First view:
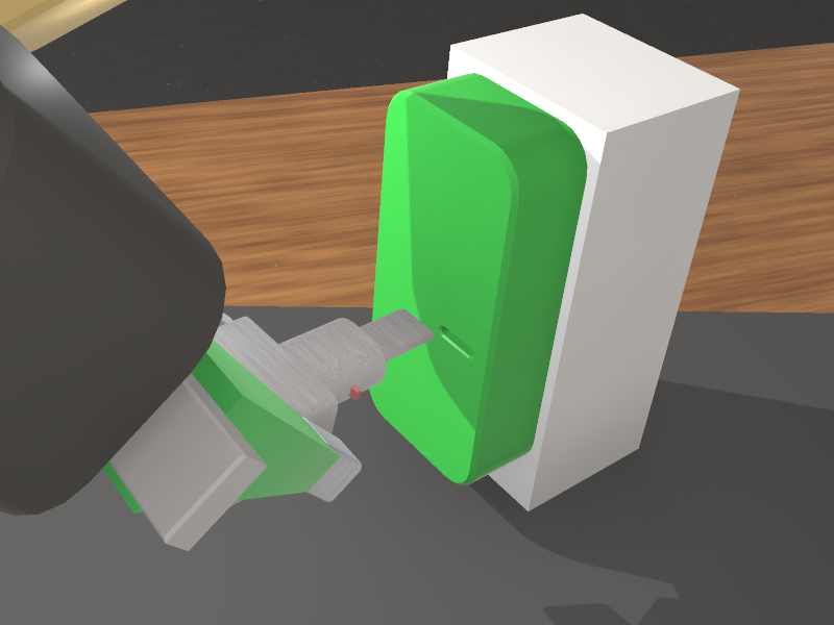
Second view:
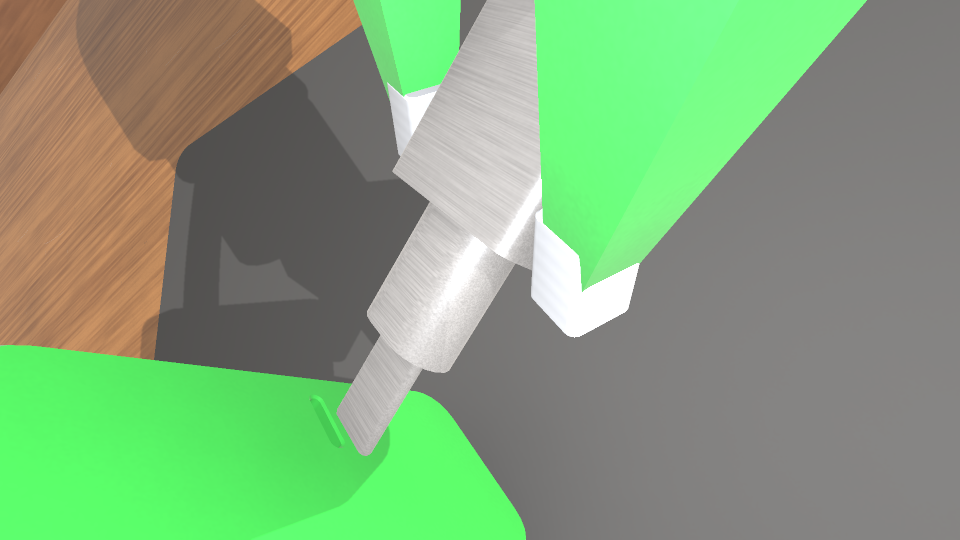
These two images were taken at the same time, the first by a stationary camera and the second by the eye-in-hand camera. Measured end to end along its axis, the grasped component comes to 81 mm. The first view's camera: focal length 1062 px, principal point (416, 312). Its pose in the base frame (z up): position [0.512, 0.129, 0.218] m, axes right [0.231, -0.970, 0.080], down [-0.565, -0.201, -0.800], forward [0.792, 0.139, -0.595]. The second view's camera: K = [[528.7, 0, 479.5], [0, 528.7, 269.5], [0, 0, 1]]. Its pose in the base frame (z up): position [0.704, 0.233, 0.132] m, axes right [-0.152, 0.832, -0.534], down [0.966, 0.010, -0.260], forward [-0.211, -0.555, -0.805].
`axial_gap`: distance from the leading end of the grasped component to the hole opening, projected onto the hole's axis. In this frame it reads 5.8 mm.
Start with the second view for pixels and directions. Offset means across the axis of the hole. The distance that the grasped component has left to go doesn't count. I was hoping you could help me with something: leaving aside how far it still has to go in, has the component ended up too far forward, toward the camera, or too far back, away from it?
forward

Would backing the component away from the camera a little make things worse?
No

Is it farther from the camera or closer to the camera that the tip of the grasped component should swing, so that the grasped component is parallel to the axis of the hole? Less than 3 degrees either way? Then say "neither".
neither

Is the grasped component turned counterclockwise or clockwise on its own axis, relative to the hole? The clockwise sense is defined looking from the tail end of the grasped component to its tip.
Clockwise

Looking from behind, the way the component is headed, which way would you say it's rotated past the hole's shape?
Clockwise.

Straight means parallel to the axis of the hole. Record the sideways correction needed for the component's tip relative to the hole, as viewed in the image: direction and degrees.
Left, 9°

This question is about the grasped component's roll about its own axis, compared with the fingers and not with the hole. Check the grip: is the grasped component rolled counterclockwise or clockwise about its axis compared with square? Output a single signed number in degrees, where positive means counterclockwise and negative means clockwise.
-2
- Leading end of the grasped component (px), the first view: (417, 323)
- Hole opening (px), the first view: (455, 342)
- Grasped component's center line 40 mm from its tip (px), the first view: (291, 381)
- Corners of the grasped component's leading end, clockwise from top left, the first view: (402, 307), (434, 332), (432, 339), (401, 314)
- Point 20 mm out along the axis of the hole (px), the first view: (390, 370)
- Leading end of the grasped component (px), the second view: (352, 432)
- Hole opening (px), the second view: (326, 420)
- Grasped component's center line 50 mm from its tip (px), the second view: (500, 183)
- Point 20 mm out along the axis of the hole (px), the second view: (390, 344)
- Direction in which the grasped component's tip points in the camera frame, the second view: [-0.51, 0.84, 0.17]
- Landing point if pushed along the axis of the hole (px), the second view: (332, 455)
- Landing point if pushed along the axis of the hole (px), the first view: (436, 315)

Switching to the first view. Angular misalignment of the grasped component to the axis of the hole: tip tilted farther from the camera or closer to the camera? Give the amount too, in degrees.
Farther, 9 degrees

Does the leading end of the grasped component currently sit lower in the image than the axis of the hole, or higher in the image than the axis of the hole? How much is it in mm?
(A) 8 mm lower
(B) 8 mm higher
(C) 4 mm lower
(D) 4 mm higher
B

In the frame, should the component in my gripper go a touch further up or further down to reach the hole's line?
down
